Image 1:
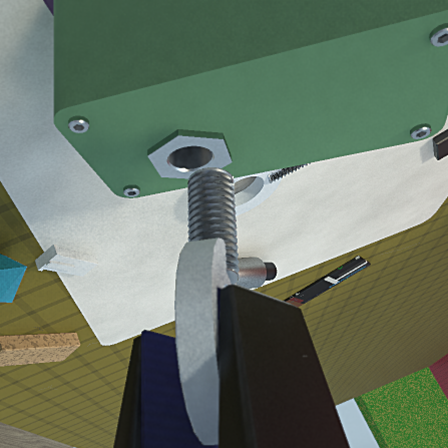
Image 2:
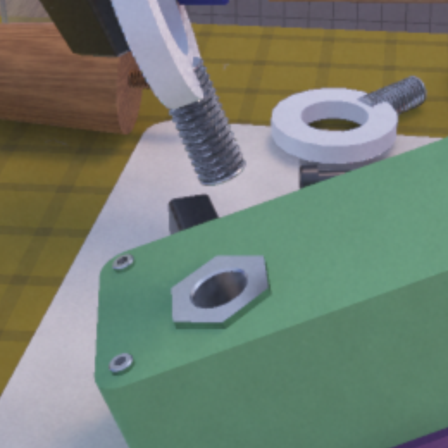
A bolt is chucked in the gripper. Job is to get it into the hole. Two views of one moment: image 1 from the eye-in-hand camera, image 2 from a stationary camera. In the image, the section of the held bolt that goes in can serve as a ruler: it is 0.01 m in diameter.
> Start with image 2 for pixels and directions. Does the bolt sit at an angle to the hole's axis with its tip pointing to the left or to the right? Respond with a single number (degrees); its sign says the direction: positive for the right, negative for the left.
+0.4

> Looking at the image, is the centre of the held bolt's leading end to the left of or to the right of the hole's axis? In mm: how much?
Right, 9.2 mm

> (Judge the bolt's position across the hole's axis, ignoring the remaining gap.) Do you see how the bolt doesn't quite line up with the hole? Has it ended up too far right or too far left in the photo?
It's ended up too far right.

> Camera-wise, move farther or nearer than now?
Nearer

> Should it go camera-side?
Yes.

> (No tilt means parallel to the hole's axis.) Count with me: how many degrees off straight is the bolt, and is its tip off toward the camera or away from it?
7.3 degrees, toward the camera.

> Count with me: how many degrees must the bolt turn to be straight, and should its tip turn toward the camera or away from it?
7.3 degrees, away from the camera.
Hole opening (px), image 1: [190, 159]
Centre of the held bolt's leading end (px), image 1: [210, 180]
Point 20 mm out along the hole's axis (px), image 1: [196, 234]
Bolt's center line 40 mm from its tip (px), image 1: [216, 364]
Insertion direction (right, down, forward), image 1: [-0.06, -0.95, 0.29]
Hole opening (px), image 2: [219, 287]
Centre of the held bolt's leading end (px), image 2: [223, 173]
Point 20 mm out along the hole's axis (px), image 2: [181, 202]
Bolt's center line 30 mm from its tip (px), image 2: [163, 36]
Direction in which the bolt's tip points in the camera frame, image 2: [0.33, 0.89, 0.31]
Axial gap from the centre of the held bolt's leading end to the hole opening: 14.9 mm
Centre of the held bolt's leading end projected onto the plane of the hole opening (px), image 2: [248, 234]
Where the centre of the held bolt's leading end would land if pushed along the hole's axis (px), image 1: [205, 119]
